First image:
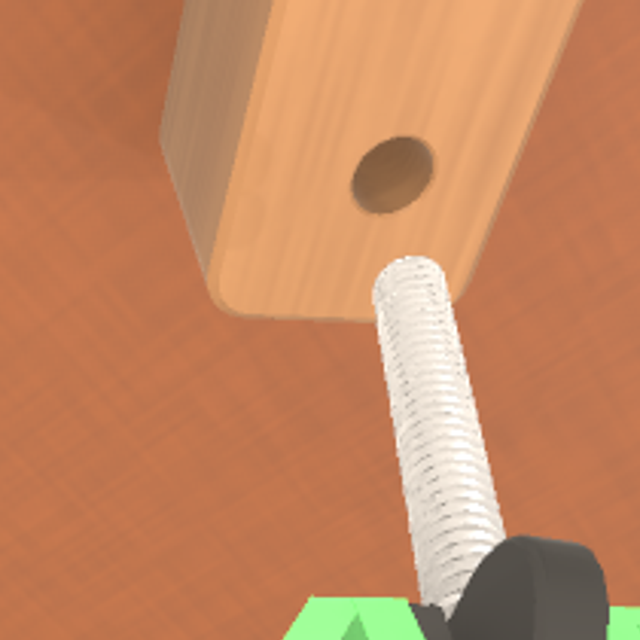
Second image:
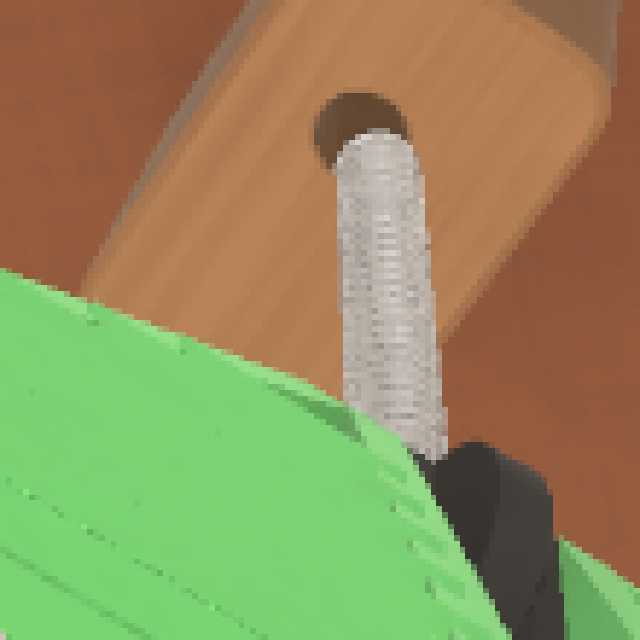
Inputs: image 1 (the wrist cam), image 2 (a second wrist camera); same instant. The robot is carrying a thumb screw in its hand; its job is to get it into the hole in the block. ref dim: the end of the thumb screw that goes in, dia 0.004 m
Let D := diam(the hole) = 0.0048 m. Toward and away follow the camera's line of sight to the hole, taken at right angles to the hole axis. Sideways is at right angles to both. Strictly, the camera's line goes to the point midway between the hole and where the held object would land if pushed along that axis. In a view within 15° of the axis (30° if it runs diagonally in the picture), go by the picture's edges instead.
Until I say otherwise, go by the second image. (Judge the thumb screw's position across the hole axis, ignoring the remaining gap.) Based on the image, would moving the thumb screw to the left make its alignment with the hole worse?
No
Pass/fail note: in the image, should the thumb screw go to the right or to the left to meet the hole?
To the left
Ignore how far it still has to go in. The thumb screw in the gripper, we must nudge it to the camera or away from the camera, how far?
Away from the camera, 2.4 mm.
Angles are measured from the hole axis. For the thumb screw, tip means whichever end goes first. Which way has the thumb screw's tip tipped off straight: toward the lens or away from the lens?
Toward the lens, by 2°.
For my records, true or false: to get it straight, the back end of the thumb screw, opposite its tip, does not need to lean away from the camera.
True
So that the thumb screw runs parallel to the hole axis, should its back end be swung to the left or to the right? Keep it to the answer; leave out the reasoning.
Left
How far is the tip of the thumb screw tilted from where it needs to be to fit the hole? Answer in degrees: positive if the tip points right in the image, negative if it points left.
-9°
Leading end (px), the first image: [407, 285]
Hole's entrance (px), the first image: [393, 177]
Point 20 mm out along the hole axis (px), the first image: [493, 344]
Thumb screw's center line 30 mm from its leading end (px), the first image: [473, 615]
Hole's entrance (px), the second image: [360, 138]
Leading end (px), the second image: [377, 166]
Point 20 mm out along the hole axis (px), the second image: [305, 304]
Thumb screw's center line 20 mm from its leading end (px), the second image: [393, 392]
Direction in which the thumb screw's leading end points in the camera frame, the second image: [-0.04, -0.45, 0.89]
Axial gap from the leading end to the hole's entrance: 8.6 mm
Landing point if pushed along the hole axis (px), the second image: [397, 102]
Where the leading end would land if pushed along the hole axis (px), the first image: [371, 219]
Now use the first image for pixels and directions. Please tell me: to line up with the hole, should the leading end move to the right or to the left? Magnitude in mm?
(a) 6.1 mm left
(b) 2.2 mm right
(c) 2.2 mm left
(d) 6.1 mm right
b
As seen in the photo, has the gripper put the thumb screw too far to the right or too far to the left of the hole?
It has put it too far to the left.
